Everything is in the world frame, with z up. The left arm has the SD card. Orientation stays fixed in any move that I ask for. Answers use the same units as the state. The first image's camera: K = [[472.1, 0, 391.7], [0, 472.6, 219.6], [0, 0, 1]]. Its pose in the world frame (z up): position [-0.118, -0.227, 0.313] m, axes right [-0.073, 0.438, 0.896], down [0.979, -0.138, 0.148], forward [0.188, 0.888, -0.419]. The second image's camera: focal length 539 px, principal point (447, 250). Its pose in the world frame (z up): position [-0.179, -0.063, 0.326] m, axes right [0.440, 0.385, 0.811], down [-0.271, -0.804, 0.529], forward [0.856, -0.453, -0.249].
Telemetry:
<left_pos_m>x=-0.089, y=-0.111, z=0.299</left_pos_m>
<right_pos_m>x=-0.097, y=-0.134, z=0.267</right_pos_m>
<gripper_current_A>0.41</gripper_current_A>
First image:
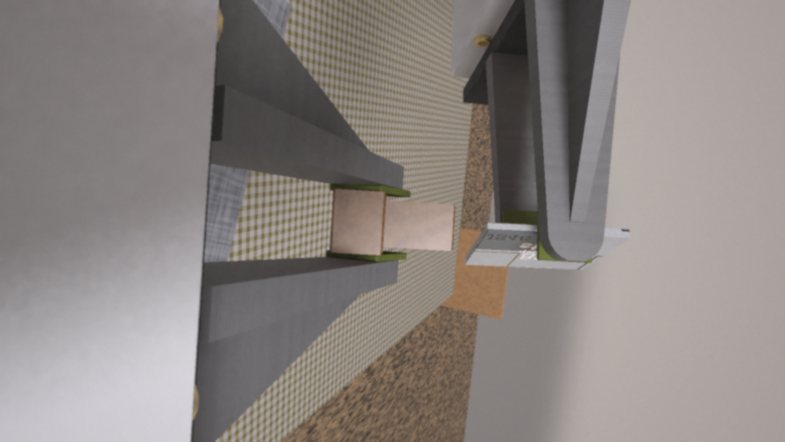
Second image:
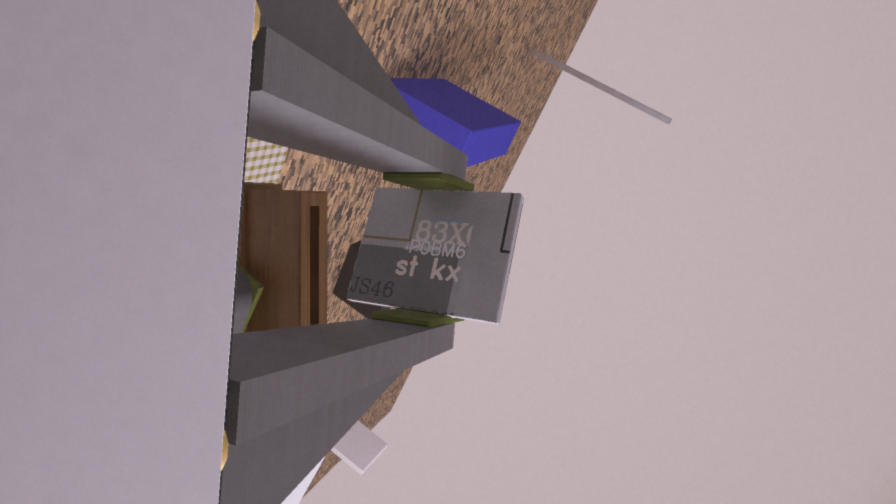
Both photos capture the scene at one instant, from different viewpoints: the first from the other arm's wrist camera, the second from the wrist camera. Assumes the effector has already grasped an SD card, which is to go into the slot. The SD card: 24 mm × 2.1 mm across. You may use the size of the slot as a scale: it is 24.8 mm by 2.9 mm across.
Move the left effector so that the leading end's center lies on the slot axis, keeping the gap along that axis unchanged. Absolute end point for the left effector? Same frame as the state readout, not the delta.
x=-0.094, y=-0.115, z=0.301
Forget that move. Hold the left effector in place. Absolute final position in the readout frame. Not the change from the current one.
x=-0.089, y=-0.111, z=0.299
